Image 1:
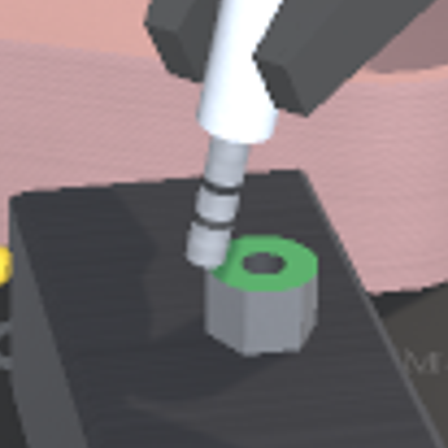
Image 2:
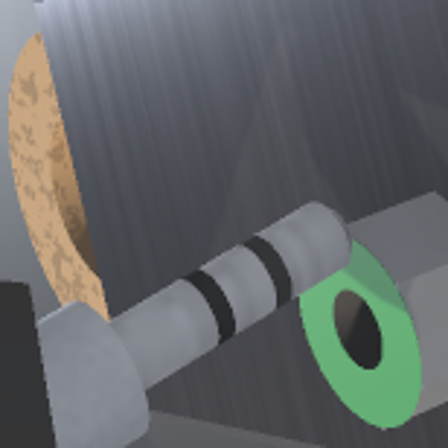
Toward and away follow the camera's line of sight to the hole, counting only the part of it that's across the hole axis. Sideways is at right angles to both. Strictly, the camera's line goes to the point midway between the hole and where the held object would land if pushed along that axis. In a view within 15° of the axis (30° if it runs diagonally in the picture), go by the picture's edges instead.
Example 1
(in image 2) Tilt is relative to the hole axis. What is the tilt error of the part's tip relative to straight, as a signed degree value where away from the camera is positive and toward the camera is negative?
-5°

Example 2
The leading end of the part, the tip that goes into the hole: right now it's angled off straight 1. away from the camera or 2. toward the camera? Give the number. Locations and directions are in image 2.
2

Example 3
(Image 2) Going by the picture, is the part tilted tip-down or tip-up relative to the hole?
tip-up

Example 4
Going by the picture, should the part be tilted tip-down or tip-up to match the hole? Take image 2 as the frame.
tip-down

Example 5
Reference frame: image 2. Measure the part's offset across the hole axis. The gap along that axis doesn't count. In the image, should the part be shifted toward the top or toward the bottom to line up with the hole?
Toward the bottom

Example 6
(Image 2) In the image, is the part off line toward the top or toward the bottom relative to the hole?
Toward the top
